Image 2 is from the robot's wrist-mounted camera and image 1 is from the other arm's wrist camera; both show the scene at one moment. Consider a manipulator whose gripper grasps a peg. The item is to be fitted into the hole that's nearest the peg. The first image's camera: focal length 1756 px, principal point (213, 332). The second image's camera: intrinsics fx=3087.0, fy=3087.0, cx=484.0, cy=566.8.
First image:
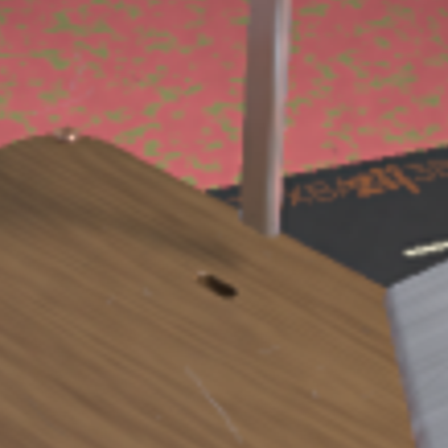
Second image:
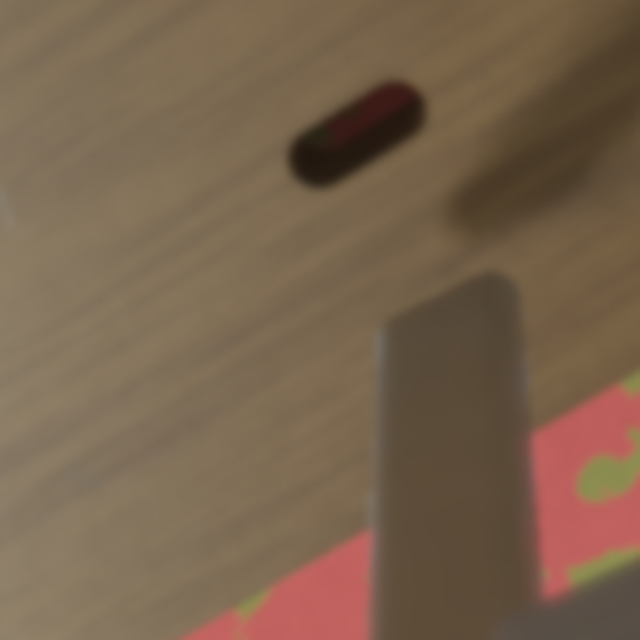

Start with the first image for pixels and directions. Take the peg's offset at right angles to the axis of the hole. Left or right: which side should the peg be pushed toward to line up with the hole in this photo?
left
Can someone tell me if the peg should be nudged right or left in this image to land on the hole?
It should be nudged left.
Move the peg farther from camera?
No
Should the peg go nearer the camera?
Yes
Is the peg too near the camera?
No
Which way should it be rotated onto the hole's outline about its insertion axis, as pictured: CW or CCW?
CCW
